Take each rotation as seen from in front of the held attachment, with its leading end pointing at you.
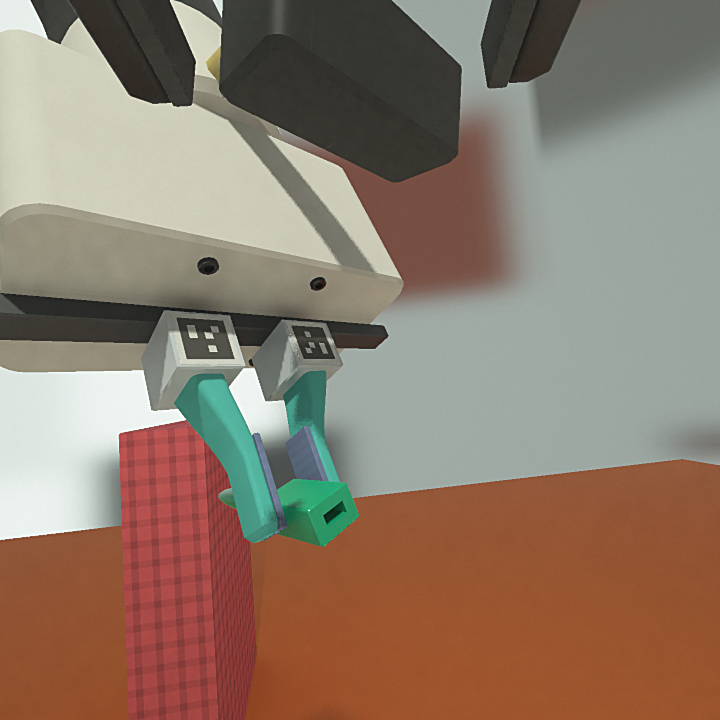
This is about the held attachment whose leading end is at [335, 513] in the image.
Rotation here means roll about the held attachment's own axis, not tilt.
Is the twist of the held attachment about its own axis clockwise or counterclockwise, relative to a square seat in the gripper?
counterclockwise
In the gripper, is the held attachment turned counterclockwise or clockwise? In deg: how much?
18° counterclockwise
